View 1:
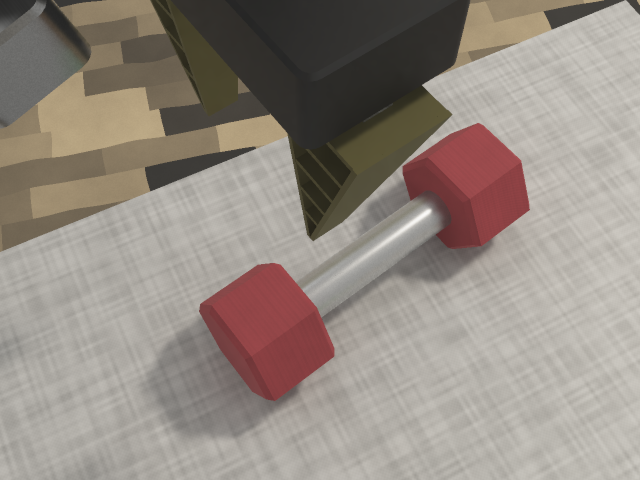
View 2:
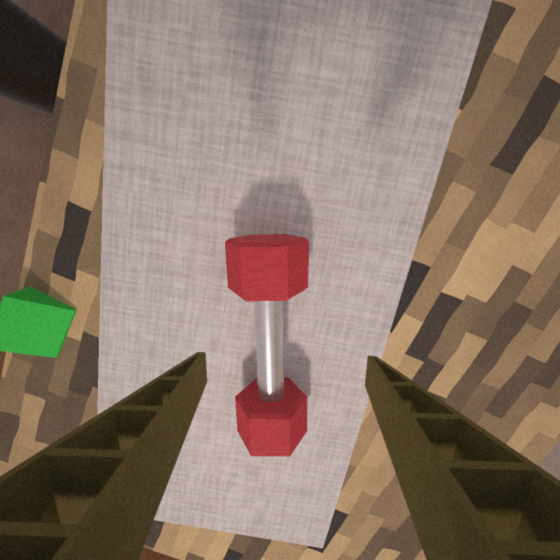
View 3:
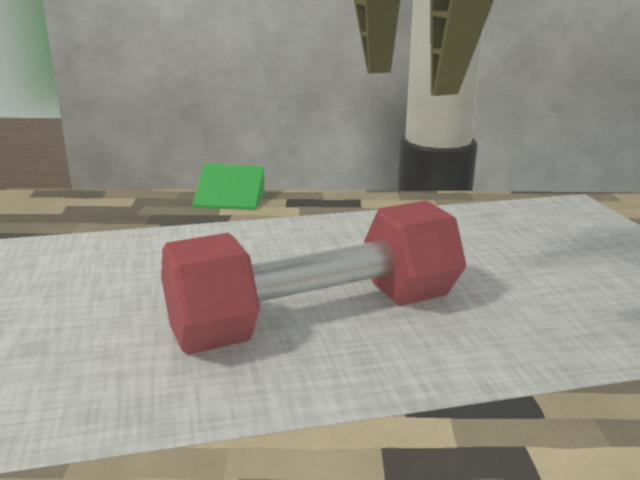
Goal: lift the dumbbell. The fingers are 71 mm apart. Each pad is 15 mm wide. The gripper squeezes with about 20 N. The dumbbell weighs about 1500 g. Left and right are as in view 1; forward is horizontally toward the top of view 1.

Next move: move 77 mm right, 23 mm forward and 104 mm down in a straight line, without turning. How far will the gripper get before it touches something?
All the way
